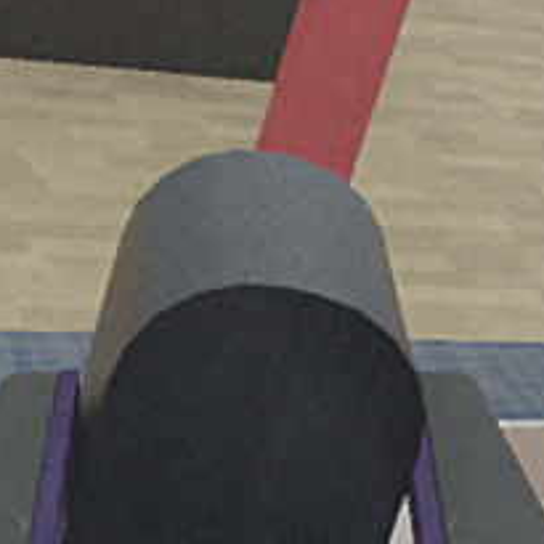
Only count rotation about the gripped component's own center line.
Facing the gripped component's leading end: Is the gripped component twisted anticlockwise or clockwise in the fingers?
Anticlockwise

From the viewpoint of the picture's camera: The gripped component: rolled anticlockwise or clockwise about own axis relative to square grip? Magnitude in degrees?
Clockwise, 15°

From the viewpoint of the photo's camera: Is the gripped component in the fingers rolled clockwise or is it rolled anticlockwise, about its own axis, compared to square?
Clockwise

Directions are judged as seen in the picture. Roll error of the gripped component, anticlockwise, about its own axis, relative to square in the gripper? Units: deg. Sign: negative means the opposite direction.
-15
